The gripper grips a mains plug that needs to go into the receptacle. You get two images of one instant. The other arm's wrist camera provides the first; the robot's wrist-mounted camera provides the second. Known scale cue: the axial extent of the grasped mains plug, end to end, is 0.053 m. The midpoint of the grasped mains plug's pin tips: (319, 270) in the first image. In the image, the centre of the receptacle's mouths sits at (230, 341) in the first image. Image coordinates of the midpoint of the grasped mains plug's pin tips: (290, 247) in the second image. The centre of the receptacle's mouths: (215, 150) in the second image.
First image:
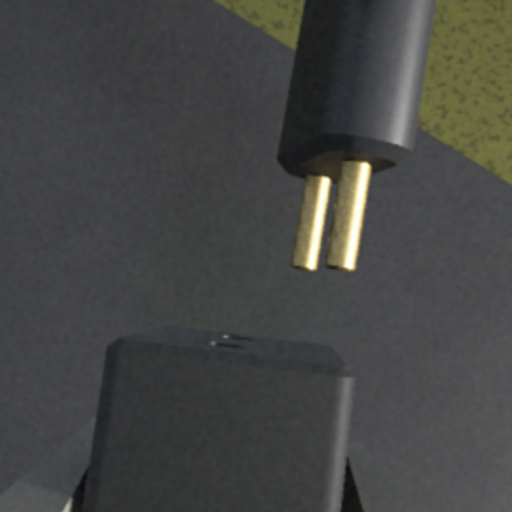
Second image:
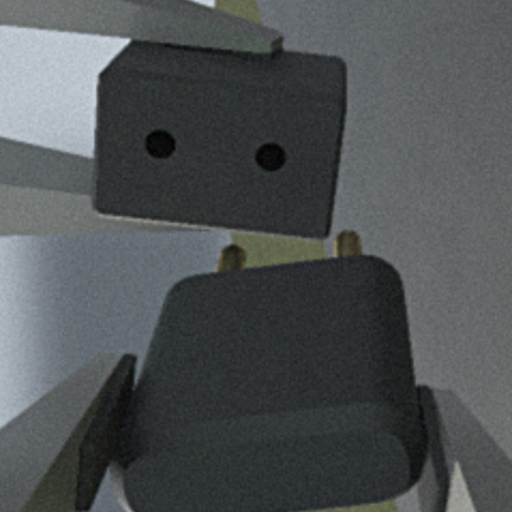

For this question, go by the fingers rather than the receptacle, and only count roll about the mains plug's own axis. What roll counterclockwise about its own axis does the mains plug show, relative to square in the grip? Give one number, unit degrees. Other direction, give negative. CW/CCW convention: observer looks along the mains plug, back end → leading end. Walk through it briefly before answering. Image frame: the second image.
Across its leading end, its midline runs from (220, 256) to (360, 238)
Square in the fingers, that would run from (219, 239) to (360, 255)
So it's rolled about 15° counterclockwise
Answer: 15

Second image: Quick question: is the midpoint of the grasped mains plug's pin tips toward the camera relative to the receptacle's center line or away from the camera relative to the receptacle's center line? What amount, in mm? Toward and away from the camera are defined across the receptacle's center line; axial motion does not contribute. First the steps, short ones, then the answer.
The second image: leading end at (290, 247), receptacle at (215, 150)
The first image: leading end at (319, 270), receptacle at (230, 341)
Let g be the gap along the axis, d the offset away from the second image's camera, and s the offset to the right in the second image
s ≈ 16.0 mm
In the second image it looks 10.4 mm out along the axis: 0.36 g + 0.92 d - 0.13 s = 10.4
In the first image it looks 12.1 mm out along the axis: 1.0 g - 0.01 d + 0.06 s = 12.1
Solving: g = 11.2 mm, d = 9.2 mm
Answer: 9.2 mm away

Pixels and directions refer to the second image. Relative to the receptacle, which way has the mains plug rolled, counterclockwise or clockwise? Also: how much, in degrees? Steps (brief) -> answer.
Across its leading end, its midline runs from (220, 256) to (360, 238)
Matched to the receptacle, that would run from (219, 239) to (360, 255)
So it's rolled about 15° counterclockwise
Answer: 15 degrees counterclockwise

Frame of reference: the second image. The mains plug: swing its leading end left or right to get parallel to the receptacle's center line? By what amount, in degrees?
1 degree right

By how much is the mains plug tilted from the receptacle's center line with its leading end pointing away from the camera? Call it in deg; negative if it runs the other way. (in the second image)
-3

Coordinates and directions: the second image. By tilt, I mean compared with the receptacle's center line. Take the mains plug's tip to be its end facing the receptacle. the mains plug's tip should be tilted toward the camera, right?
no
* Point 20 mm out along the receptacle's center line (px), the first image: (249, 193)
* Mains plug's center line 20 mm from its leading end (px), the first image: (340, 143)
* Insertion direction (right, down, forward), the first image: [-0.12, 0.98, -0.13]
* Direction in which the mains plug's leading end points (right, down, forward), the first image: [-0.17, 0.98, -0.14]
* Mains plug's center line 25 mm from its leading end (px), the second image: (281, 334)
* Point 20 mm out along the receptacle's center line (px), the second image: (198, 195)
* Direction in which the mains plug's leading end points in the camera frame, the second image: [-0.02, -0.34, 0.94]
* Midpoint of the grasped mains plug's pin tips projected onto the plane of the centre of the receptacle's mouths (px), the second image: (294, 219)
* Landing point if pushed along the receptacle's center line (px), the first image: (310, 345)

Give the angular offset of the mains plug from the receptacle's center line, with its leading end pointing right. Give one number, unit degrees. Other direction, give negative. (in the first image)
-3

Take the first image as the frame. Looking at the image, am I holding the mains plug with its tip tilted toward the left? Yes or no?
Yes
